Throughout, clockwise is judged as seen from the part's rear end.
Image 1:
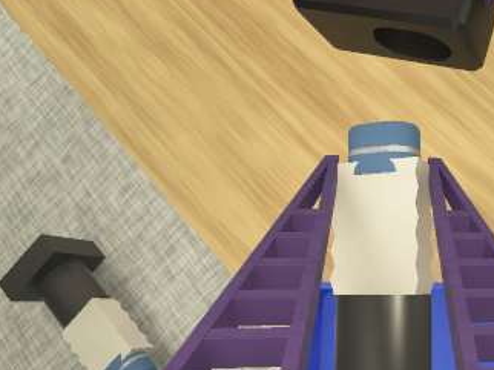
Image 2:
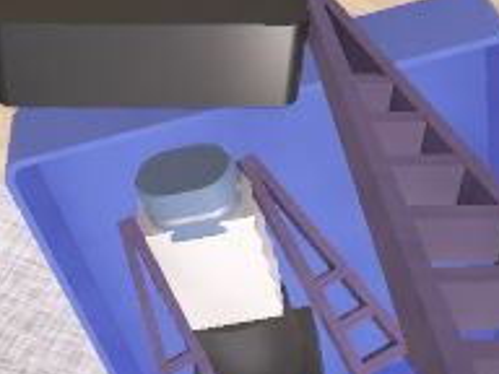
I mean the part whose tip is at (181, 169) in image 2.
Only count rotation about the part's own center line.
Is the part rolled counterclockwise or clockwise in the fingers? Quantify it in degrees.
Counterclockwise, 23°
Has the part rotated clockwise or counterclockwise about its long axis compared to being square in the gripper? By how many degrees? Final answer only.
Counterclockwise, 23°
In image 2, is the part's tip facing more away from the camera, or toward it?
Toward
